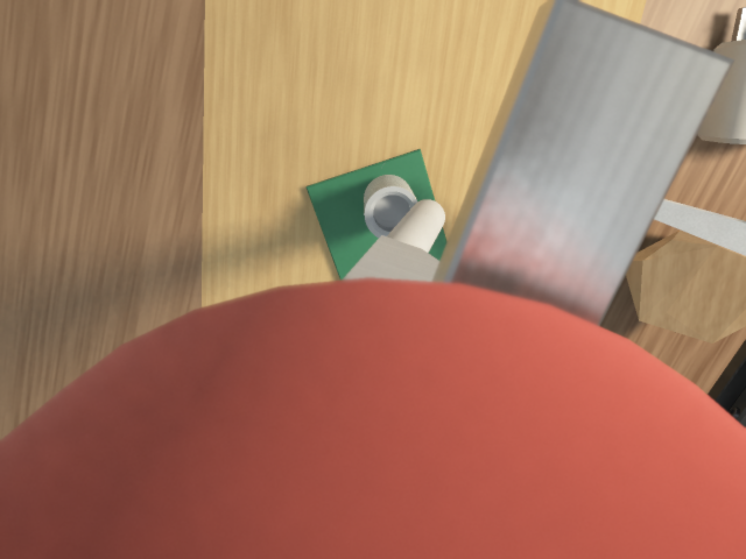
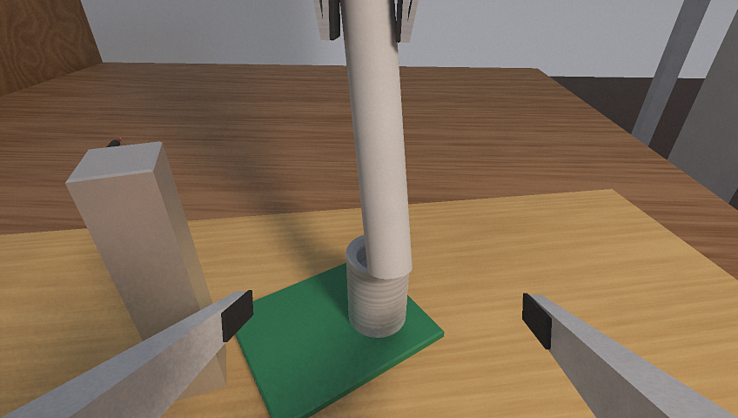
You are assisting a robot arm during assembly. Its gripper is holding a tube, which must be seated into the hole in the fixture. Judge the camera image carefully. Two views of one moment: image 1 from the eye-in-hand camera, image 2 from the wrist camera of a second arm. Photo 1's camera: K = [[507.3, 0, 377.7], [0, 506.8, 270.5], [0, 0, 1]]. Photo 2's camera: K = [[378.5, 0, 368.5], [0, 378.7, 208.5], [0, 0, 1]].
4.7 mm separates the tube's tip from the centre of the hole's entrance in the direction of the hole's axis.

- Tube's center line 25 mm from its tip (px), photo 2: (384, 204)
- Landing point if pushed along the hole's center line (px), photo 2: (389, 277)
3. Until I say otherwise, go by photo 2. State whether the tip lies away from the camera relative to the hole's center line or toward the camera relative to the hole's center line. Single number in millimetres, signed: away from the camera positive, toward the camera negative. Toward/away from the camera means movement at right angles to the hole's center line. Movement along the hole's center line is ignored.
-15.3
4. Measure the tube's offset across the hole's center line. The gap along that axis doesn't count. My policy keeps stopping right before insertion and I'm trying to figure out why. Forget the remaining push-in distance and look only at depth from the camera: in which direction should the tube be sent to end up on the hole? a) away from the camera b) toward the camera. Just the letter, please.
a
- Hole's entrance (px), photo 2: (378, 251)
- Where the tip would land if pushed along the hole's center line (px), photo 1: (426, 214)
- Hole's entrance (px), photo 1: (392, 214)
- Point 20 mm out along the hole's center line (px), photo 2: (379, 211)
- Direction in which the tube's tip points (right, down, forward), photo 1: [0.26, -0.33, 0.91]
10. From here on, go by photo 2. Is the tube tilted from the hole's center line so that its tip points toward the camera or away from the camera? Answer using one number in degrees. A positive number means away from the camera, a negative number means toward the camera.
-16
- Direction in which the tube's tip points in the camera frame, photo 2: [0.09, 0.95, 0.29]
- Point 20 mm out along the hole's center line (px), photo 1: (395, 224)
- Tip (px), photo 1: (427, 217)
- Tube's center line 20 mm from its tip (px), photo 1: (419, 228)
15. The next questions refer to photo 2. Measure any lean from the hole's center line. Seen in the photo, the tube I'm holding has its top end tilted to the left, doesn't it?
Yes
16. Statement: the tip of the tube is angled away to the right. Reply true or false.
true
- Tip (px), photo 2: (389, 268)
